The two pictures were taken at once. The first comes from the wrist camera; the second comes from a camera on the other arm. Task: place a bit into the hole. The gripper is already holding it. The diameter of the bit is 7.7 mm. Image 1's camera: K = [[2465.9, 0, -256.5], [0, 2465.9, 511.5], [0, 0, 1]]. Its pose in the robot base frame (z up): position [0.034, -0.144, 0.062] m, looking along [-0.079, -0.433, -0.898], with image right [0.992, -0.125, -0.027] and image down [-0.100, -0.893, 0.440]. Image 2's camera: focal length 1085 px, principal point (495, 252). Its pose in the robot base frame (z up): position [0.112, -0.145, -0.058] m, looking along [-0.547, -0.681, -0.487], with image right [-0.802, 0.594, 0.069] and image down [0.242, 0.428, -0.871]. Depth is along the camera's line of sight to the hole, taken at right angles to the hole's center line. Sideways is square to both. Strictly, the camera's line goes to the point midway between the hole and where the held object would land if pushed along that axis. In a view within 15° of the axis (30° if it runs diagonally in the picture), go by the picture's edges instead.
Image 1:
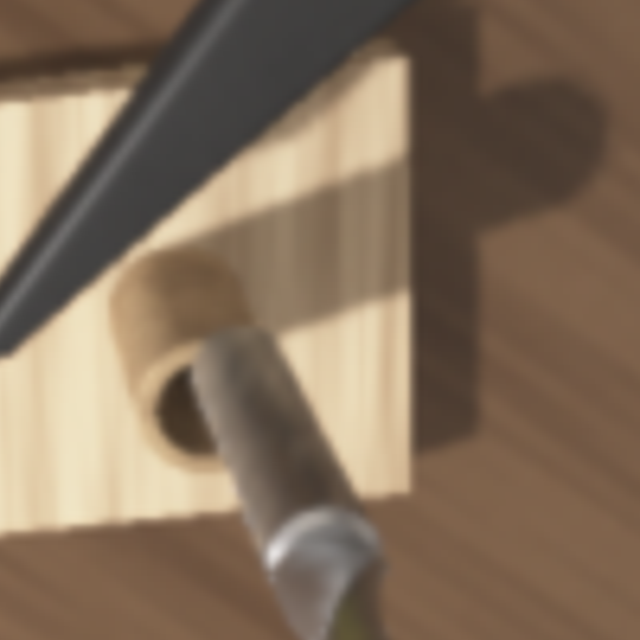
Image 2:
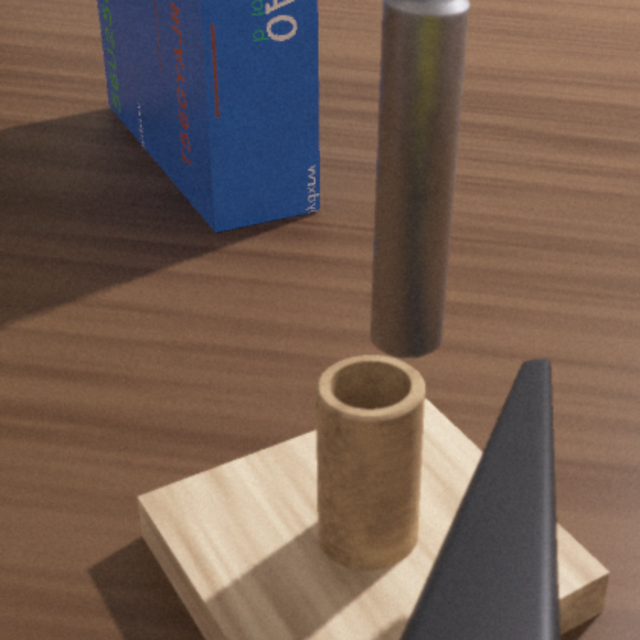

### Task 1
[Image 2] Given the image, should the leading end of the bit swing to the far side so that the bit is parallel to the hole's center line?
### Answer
no
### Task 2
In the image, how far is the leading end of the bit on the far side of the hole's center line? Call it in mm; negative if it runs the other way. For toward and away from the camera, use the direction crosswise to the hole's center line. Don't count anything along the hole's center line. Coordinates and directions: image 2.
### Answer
-7.8
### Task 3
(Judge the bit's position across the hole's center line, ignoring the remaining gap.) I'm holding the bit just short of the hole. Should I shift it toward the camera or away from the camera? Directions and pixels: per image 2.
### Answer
I should shift it away from the camera.
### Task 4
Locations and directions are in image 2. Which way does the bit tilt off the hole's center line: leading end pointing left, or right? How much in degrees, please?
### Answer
1 deg left
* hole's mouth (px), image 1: (210, 408)
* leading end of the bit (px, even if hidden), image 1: (238, 366)
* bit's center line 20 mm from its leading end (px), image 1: (280, 461)
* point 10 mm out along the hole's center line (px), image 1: (228, 456)
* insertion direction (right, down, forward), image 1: [0.03, -0.44, 0.90]
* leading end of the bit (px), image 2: (406, 341)
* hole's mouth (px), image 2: (370, 384)
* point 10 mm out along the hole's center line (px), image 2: (372, 312)
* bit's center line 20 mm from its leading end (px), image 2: (416, 175)
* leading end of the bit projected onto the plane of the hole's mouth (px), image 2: (403, 426)
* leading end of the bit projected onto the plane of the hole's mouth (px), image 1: (217, 315)
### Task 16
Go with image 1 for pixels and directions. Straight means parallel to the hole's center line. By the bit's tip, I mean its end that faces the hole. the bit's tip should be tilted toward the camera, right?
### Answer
yes
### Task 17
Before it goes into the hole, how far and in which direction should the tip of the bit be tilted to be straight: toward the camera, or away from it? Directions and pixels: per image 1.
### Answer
2° toward the camera
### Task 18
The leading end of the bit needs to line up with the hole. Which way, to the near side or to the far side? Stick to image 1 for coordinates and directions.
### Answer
far side
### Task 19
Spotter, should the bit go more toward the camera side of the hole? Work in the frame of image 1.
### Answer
No
